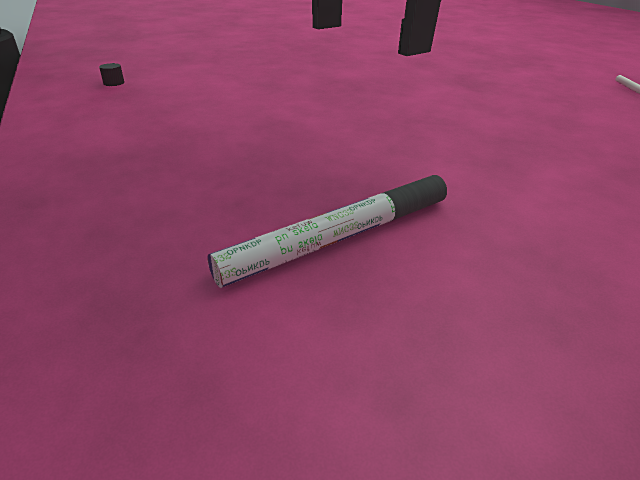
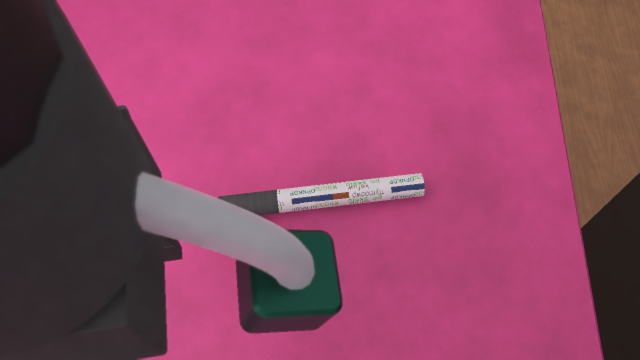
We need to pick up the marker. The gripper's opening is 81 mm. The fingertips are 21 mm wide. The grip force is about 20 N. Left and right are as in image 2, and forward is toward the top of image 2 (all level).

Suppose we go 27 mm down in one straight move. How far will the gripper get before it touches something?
All the way
